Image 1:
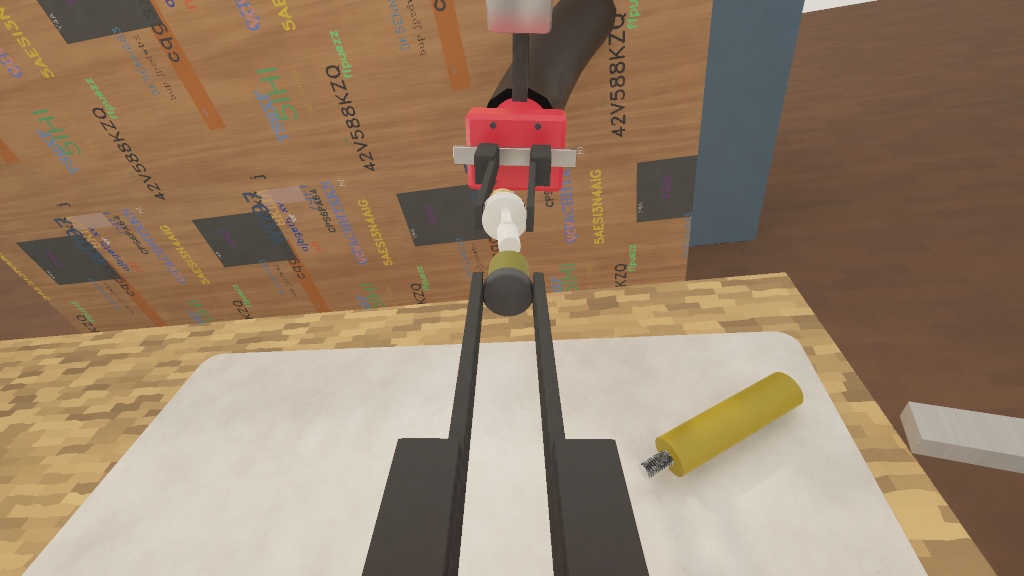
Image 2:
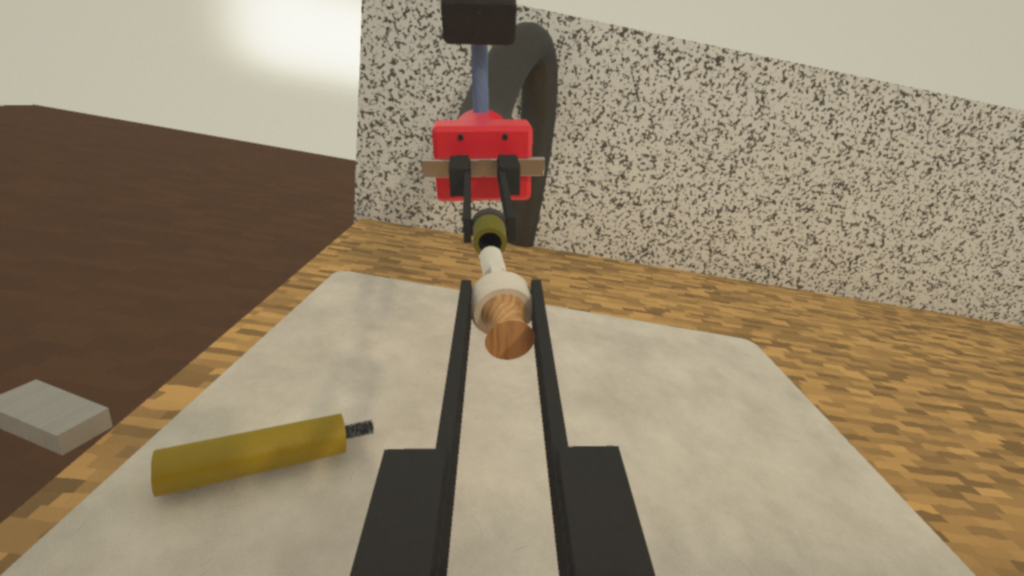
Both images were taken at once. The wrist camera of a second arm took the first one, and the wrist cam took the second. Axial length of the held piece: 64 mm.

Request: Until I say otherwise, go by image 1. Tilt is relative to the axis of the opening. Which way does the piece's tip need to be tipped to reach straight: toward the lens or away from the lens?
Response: Away from the lens, by 1.9°.
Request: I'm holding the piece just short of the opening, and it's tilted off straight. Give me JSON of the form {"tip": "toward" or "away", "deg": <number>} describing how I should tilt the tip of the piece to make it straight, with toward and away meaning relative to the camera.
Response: {"tip": "away", "deg": 1.9}
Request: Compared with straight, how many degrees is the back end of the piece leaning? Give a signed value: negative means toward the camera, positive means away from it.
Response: +1.9°
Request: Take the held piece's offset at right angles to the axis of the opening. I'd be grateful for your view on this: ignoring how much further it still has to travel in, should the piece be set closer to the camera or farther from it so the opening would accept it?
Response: farther
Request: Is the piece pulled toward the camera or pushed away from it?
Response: pulled
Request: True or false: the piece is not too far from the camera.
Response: True
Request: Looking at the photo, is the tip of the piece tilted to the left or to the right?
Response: To the right.
